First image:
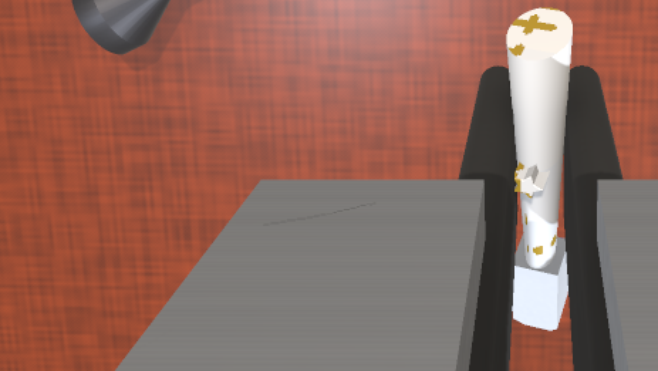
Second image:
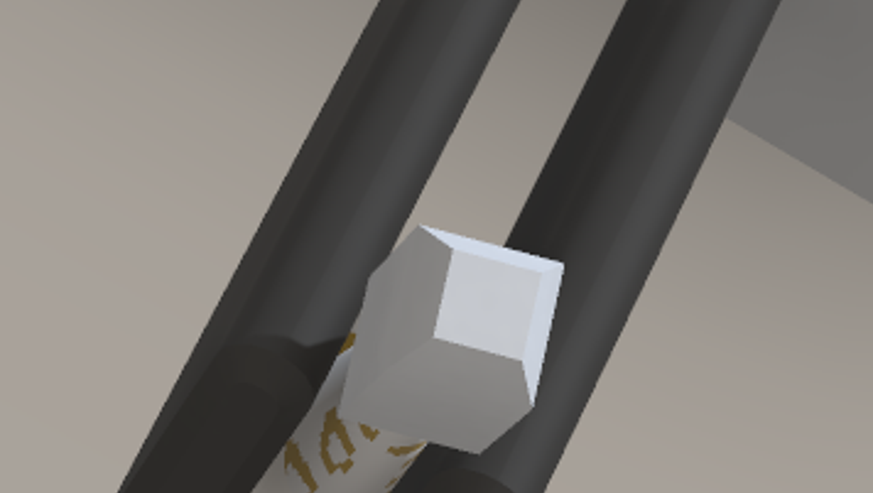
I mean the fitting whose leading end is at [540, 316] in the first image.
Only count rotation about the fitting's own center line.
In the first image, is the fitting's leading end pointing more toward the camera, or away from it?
away
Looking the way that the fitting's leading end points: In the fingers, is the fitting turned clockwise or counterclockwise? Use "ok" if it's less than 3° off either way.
clockwise
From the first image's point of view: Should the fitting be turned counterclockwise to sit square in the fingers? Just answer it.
yes
